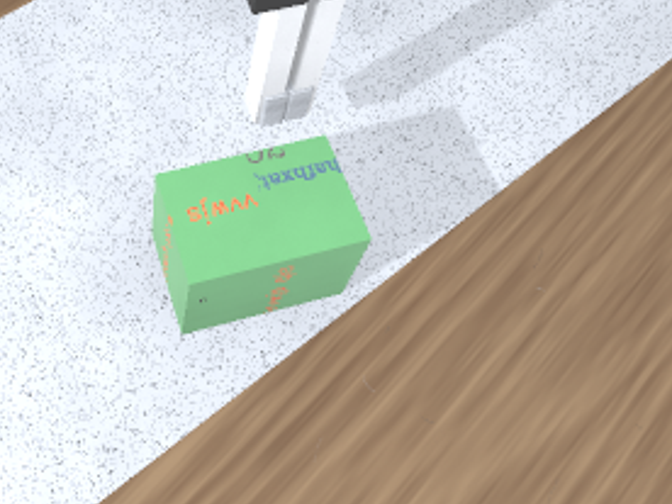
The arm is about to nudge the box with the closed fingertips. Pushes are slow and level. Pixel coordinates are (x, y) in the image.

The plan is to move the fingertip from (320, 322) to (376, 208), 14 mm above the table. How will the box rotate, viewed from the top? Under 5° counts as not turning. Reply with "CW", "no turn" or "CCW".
CCW
